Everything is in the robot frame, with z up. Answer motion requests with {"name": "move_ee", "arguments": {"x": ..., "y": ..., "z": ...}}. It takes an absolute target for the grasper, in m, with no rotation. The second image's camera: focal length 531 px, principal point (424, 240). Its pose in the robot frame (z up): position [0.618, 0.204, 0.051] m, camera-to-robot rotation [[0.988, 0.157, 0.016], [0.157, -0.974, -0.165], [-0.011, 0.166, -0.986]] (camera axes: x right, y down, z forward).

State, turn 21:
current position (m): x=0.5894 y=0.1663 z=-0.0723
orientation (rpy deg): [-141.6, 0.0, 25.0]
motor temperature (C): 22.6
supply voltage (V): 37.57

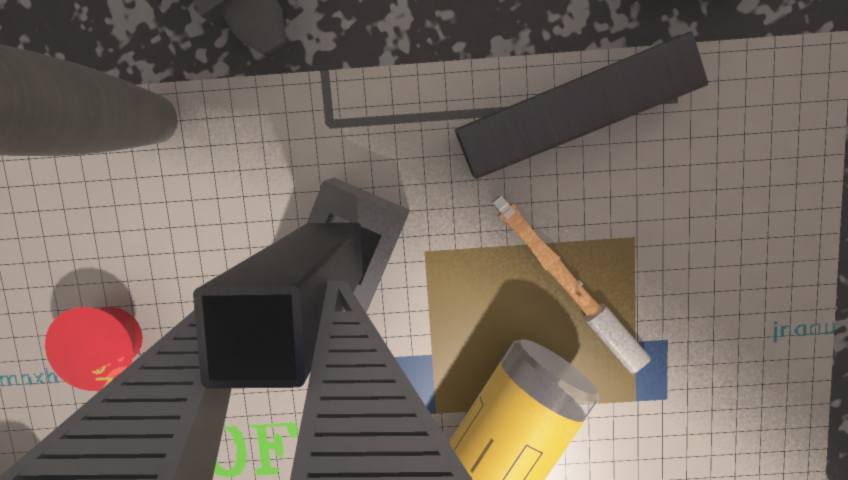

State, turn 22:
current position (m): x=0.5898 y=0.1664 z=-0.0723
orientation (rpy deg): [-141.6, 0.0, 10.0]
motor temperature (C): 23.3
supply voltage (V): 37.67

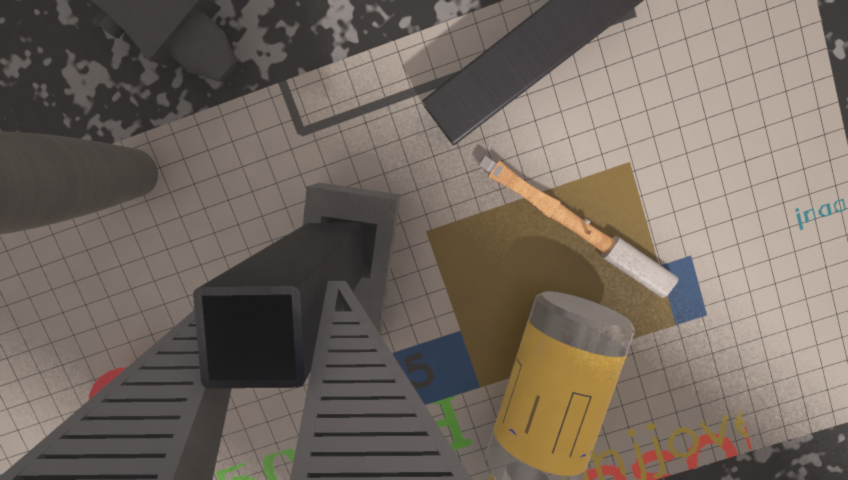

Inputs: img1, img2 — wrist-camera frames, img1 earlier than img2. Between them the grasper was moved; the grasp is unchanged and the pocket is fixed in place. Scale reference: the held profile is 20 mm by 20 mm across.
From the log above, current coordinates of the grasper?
x=0.5898 y=0.1664 z=-0.0723
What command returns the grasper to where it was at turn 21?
{"name": "move_ee", "arguments": {"x": 0.5894, "y": 0.1663, "z": -0.0723}}
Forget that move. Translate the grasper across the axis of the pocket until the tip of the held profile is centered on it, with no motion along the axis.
{"name": "move_ee", "arguments": {"x": 0.5927, "y": 0.1663, "z": -0.0723}}
